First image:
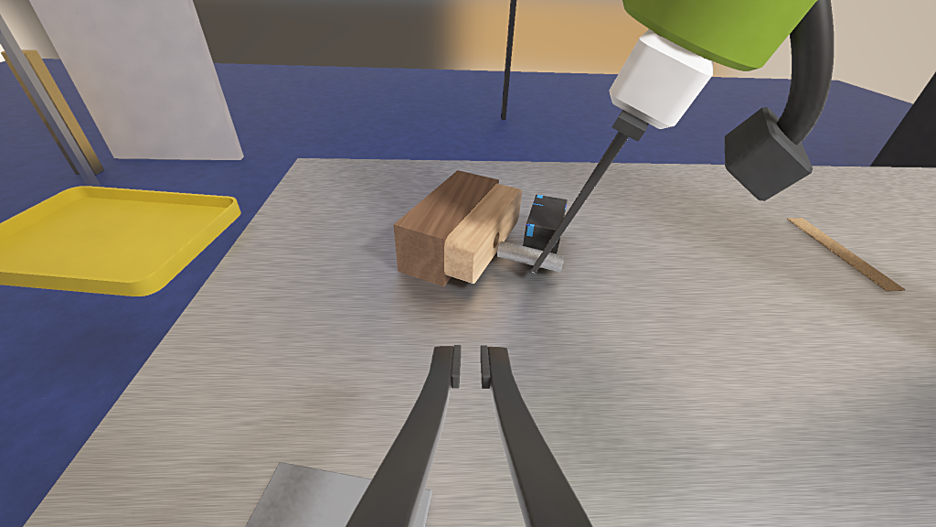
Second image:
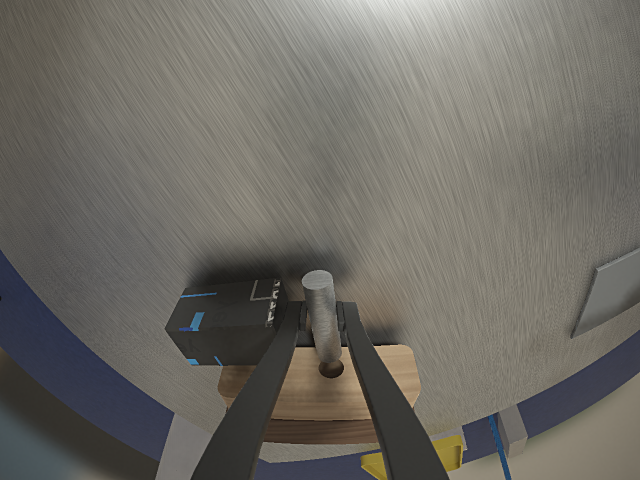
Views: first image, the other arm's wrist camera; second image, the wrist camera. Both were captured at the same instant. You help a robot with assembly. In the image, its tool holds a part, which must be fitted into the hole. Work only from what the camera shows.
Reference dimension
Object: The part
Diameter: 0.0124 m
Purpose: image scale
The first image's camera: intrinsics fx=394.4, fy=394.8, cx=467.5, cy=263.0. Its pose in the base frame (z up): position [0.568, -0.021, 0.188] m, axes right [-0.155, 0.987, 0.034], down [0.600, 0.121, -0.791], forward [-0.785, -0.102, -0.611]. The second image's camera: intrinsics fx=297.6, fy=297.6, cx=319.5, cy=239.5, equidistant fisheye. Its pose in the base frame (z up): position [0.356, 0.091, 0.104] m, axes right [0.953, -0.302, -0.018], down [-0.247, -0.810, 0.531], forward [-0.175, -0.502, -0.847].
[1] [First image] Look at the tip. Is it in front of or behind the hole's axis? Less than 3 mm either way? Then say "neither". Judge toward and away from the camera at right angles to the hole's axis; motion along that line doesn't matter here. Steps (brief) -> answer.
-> The first image: tip at (499, 248), hole at (496, 240)
The second image: tip at (329, 353), hole at (331, 367)
Let g be the gap along the axis, d the offset away from the first image's camera, and s the offset downward in the first image
s ≈ 5.4 mm
In the first image it looks 4.0 mm out along the axis: 0.96 g + 0.26 d = 4.0
In the second image it looks -0.8 mm across the axis (right is positive): -0.81 d + 0.59 s = -0.8
Solving: g = 2.8 mm, d = 4.9 mm
Final answer: behind
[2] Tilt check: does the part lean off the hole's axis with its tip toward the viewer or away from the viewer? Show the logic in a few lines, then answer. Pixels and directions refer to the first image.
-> If it were straight, the part would be seen about 75° from end-on
It's seen about 80° from end-on
Its back end leans 80 - 75 = 5° away from the viewer, so its tip points toward the viewer
Final answer: toward
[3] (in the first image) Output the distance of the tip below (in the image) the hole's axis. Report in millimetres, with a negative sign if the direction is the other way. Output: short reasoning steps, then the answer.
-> Tip at (499, 248), hole at (496, 240)
Gap along the axis ≈ 2.9 mm
Pushed straight in, it lands at (495, 247)
Its miss has a component of 7.1 px toward the bottom of the picture
Scale that way ≈ 1.32 px/mm
Offset = 7.1 / 1.32 = 5.4 mm
Final answer: 5.4
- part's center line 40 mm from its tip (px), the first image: (551, 261)
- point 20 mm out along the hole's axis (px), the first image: (521, 247)
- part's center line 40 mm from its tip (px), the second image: (319, 295)
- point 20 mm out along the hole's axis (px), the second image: (331, 343)
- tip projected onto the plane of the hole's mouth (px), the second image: (329, 356)
